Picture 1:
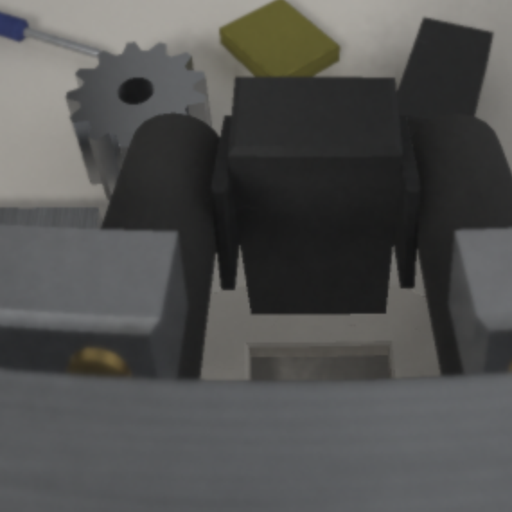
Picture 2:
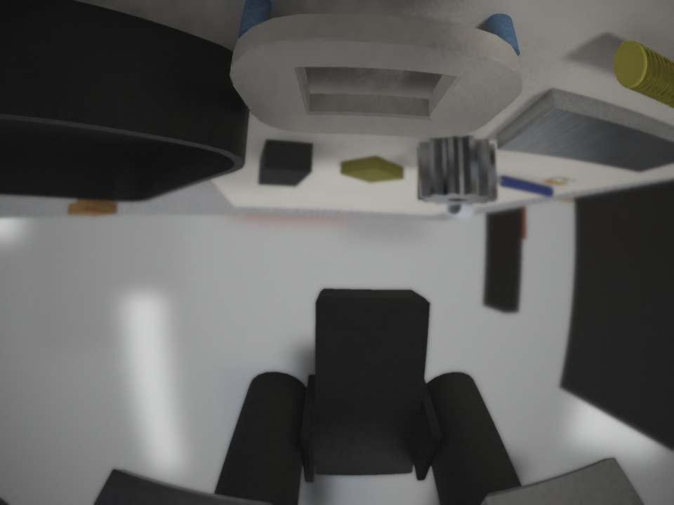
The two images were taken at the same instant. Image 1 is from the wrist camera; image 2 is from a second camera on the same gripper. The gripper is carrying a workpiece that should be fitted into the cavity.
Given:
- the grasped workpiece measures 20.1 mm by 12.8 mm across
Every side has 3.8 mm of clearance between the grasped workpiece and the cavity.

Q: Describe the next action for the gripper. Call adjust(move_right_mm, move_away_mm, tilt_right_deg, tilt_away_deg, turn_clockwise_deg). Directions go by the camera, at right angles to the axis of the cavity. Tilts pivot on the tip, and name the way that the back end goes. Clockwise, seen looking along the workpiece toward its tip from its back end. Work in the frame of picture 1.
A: adjust(-0.1, -1.8, 0, 0, 0)
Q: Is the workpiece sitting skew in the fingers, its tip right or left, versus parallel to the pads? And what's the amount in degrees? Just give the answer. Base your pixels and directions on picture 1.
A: 0.0°
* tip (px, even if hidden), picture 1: (317, 280)
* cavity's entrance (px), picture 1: (320, 392)
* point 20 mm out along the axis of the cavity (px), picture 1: (318, 345)
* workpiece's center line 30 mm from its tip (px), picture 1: (315, 157)
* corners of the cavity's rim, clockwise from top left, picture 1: (248, 345), (389, 343), (397, 438), (247, 441)
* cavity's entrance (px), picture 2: (374, 95)
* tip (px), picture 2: (370, 292)
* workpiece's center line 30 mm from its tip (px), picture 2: (364, 429)
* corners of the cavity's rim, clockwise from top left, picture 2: (298, 68), (458, 78), (429, 119), (309, 113)
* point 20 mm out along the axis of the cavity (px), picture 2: (374, 193)
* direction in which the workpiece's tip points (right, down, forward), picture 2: [0.02, -1.00, 0.00]
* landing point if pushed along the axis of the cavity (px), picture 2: (373, 99)
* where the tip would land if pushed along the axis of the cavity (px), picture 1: (320, 383)
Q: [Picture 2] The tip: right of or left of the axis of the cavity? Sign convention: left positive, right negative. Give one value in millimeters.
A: 0.3
